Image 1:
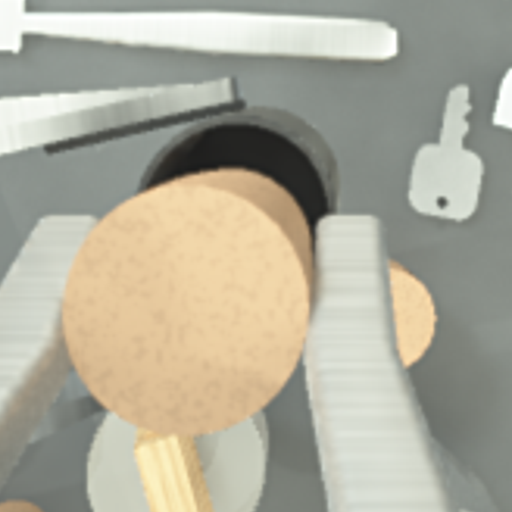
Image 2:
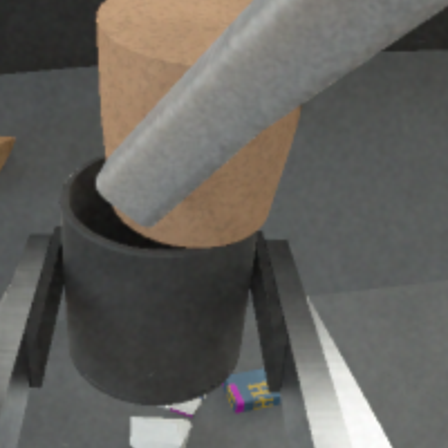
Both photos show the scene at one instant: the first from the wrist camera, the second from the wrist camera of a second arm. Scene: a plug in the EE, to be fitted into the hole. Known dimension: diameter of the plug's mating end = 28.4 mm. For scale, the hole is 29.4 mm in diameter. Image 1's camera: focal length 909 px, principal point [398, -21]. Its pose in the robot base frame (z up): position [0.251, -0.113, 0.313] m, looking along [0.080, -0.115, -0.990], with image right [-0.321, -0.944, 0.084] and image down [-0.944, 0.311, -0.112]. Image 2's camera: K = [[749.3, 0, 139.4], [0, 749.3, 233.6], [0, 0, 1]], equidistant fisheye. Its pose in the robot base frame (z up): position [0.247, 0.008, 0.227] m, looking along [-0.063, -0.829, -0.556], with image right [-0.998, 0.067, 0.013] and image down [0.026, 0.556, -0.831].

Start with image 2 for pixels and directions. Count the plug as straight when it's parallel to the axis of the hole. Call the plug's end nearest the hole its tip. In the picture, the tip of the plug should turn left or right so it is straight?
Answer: right
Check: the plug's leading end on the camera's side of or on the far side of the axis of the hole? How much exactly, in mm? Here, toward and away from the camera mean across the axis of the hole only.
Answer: Camera's side, 1 mm
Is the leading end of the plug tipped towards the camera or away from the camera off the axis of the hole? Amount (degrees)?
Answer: Away, 3°
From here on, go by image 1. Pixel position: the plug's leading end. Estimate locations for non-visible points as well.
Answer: [230, 251]
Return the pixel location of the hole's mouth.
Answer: [235, 217]
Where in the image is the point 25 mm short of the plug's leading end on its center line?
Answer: [194, 298]
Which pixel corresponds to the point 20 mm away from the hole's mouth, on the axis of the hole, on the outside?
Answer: [215, 241]
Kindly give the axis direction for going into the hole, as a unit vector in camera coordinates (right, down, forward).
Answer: [-0.05, 0.10, 0.99]
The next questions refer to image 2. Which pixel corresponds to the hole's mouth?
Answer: [160, 194]
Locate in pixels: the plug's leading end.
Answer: [190, 195]
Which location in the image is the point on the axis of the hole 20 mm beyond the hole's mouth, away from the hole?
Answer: [164, 79]
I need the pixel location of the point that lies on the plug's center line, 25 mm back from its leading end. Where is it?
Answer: [205, 50]
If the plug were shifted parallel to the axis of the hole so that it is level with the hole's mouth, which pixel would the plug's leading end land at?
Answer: [190, 200]
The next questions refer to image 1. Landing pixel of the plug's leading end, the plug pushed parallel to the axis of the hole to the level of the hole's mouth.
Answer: [231, 250]
